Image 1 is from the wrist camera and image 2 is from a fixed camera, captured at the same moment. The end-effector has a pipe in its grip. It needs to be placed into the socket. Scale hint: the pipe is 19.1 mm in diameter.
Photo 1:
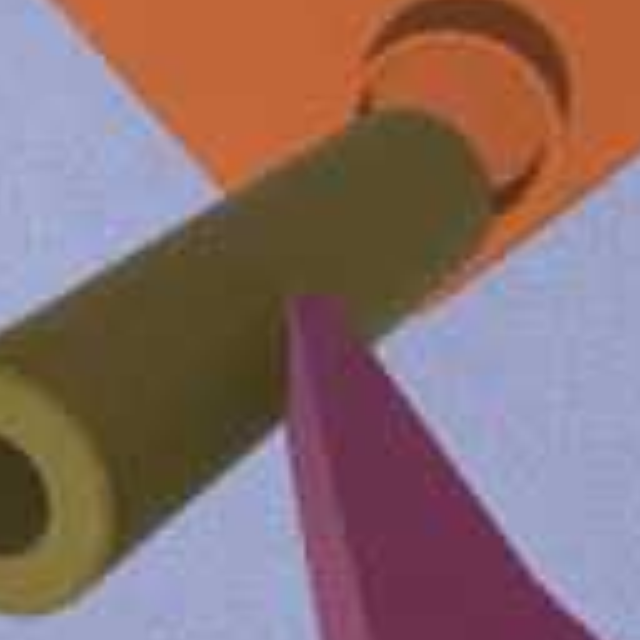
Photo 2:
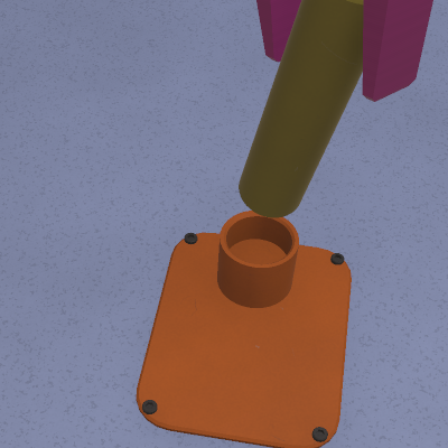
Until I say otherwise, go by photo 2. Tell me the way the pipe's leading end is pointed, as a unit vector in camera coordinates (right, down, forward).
[-0.14, 0.41, 0.90]
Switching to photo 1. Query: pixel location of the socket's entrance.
(449, 139)
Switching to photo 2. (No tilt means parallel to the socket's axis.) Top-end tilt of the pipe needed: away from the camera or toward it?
The top end needs tilting 12° away from the camera.
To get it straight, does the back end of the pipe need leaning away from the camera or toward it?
Away from the camera
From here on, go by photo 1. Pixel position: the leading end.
(404, 197)
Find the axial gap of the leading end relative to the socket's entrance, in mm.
23 mm
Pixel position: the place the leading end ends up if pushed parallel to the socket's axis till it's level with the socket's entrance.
(426, 135)
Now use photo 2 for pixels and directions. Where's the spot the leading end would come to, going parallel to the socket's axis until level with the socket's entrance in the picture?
(263, 243)
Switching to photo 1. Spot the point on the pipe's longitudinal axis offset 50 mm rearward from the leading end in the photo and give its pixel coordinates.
(188, 352)
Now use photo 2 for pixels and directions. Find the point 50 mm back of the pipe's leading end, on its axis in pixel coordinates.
(318, 72)
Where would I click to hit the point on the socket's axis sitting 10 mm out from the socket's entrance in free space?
(262, 215)
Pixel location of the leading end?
(270, 190)
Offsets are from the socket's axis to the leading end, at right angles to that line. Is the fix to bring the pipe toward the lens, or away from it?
Away from the lens, 2 mm.
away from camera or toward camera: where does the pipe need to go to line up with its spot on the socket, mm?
away from camera, 2 mm
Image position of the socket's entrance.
(259, 238)
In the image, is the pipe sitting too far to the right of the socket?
Yes
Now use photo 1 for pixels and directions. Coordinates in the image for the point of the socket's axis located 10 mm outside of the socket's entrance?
(440, 165)
